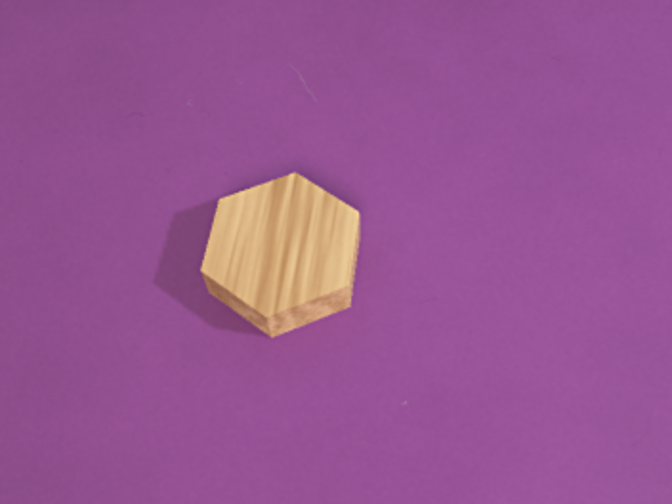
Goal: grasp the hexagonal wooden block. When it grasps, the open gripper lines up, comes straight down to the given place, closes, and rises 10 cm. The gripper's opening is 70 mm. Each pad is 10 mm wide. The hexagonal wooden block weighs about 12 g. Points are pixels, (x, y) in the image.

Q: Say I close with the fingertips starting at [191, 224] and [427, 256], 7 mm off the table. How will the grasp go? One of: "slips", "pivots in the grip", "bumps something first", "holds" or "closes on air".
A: holds
